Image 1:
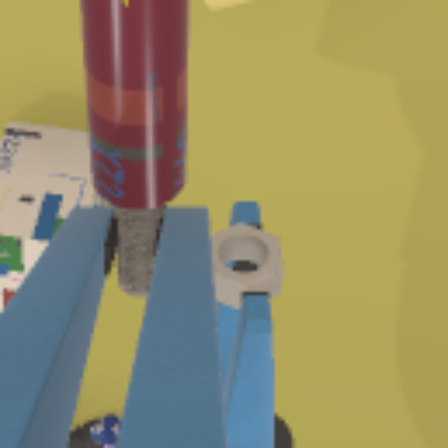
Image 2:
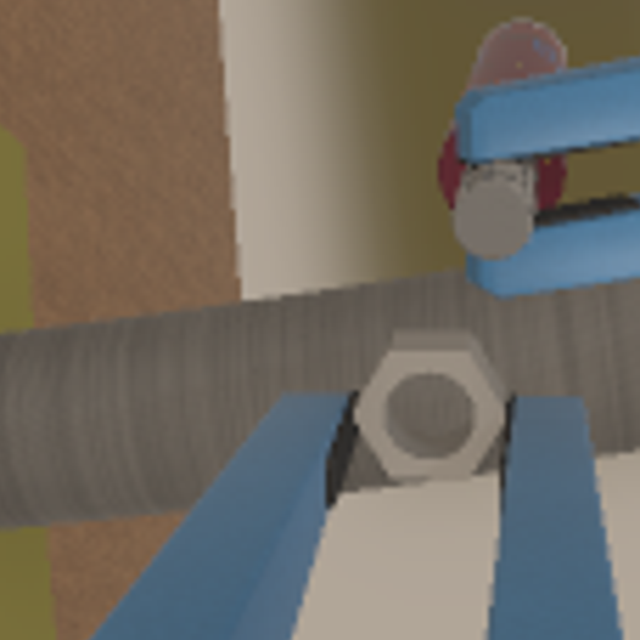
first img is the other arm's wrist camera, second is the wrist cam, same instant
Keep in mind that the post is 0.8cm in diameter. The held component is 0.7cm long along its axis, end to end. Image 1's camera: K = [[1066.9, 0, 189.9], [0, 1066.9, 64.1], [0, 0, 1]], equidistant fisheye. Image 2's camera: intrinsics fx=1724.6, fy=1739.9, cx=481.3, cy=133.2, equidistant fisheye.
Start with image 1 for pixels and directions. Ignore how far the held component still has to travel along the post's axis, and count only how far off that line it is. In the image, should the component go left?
Yes
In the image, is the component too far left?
No
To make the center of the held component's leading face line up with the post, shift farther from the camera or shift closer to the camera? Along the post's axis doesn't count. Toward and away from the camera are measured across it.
closer
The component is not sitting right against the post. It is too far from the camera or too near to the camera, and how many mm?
Too far from the camera, by 6.7 mm.
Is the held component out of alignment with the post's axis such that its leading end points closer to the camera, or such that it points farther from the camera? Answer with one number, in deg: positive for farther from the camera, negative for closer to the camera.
1
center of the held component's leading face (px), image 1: (243, 252)
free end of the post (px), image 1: (141, 280)
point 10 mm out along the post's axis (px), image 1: (142, 317)
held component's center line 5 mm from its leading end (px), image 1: (242, 272)
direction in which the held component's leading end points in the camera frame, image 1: [0.01, -0.78, -0.62]
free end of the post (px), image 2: (492, 221)
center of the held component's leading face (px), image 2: (433, 393)
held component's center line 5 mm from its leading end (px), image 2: (430, 410)
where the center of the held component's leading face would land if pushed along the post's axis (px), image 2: (434, 392)
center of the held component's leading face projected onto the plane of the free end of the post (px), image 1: (243, 252)
